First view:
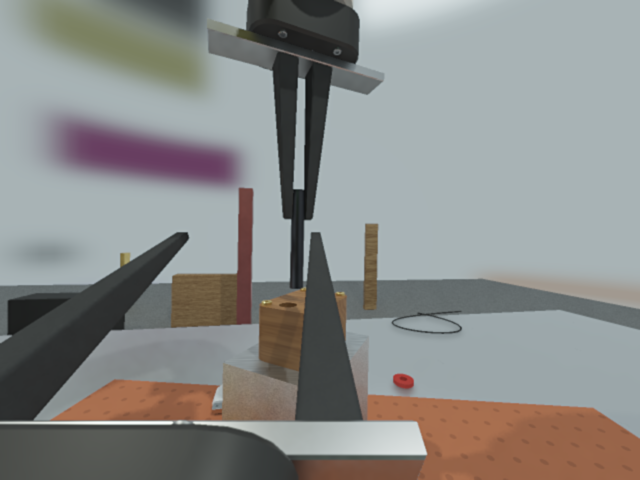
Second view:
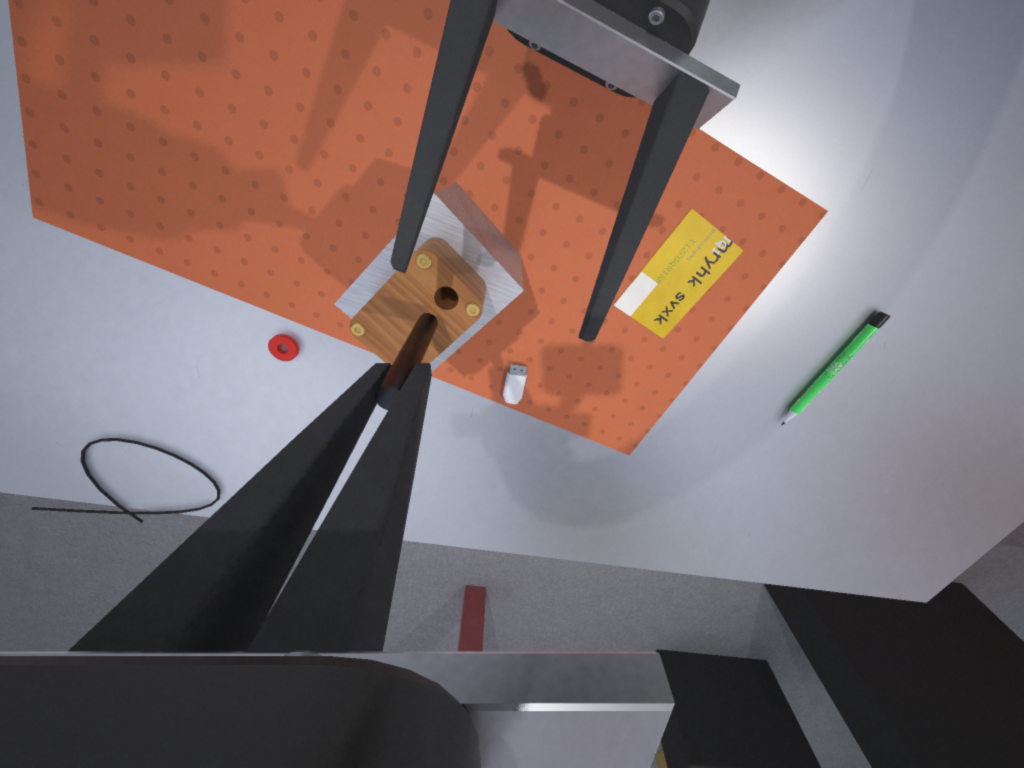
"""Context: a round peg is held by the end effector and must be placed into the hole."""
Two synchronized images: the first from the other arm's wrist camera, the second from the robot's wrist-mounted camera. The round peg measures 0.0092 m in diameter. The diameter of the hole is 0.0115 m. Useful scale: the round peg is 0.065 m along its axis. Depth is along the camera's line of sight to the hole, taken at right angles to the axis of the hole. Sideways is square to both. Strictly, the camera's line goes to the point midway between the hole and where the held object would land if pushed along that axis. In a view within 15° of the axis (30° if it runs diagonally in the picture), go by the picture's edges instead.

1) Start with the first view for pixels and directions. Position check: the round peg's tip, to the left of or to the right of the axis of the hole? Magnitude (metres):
right, 0.0052 m
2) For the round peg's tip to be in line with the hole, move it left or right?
left
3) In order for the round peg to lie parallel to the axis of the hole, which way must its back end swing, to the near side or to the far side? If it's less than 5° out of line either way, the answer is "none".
none
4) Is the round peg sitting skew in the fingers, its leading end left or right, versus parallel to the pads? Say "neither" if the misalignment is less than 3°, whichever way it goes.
neither
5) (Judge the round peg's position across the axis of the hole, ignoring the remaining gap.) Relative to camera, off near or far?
Far
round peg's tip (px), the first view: [296, 287]
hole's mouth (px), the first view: [288, 304]
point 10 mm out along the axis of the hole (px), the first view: [288, 288]
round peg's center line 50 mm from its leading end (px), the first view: [297, 212]
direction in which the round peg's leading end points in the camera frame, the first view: [-0.02, 1.00, 0.01]
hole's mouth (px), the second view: [446, 298]
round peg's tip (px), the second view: [428, 322]
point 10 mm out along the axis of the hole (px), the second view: [443, 305]
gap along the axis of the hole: 0.0087 m
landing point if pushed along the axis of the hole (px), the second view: [431, 315]
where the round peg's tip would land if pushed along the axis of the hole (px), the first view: [296, 300]
